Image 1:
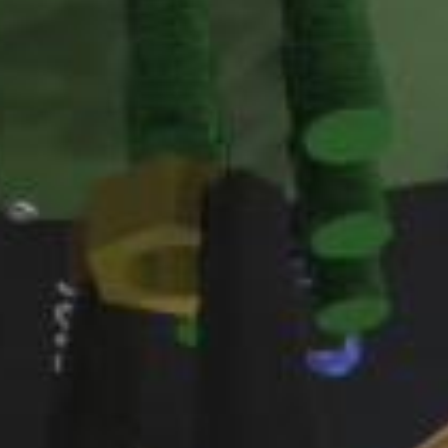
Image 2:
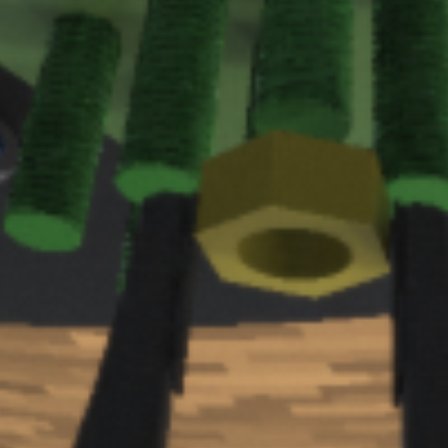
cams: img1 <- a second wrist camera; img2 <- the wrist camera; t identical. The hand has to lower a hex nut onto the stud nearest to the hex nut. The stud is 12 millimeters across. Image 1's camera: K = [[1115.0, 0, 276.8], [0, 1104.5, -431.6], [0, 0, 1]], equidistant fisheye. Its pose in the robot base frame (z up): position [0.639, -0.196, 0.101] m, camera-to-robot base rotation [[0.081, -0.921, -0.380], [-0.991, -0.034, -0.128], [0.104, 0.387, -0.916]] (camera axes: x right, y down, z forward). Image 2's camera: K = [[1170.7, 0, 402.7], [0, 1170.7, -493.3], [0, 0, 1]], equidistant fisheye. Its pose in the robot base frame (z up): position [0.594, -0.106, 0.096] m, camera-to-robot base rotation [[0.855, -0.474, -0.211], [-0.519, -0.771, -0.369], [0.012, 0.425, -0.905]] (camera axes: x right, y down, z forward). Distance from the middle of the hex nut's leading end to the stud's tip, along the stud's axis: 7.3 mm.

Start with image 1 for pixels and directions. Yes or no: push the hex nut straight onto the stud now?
Yes. It's lined up and straight, so push it straight on.
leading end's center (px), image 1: (175, 203)
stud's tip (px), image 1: (173, 157)
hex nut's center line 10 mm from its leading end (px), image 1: (179, 271)
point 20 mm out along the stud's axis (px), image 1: (180, 291)
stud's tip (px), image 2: (301, 129)
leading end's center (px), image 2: (298, 179)
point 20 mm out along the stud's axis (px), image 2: (292, 274)
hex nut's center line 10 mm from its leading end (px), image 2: (294, 253)
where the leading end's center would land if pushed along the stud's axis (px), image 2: (301, 129)
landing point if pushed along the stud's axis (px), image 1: (173, 157)
